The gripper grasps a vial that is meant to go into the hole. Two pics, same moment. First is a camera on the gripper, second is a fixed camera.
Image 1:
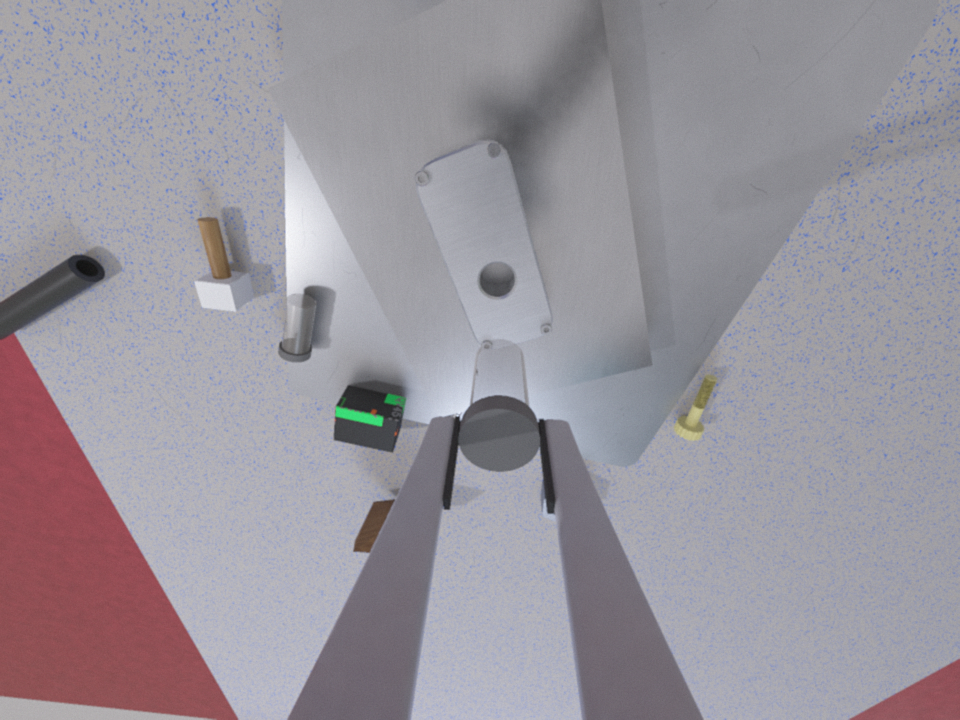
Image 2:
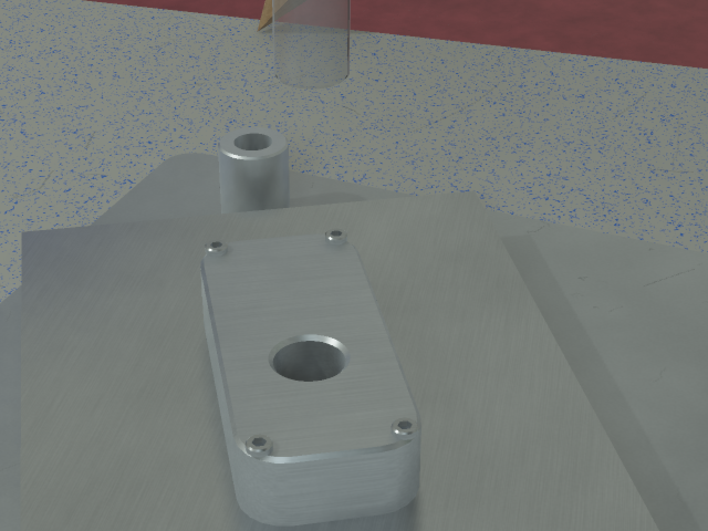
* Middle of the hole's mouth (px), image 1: x=497, y=281
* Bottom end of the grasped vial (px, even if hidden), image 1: x=499, y=359
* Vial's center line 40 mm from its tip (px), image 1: x=499, y=432
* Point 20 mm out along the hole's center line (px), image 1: x=496, y=295
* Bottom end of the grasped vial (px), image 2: x=311, y=76
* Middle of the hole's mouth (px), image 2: x=309, y=357
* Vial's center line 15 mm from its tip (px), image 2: x=311, y=14
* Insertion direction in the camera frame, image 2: [0.00, 0.85, 0.52]
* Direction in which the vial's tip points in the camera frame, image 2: [-0.01, 0.88, 0.48]
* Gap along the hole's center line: 79.5 mm
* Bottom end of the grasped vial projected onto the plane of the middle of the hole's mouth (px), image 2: x=316, y=357
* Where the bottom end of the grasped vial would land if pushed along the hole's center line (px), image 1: x=500, y=280

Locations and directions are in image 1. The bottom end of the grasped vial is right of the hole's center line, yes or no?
Yes

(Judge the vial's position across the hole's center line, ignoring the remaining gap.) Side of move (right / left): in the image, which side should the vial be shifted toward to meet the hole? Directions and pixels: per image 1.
Left

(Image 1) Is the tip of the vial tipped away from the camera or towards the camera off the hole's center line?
Away

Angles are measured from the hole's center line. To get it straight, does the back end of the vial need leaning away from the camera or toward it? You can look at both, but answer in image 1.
Away from the camera

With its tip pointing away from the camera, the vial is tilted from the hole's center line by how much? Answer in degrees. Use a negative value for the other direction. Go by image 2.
-3
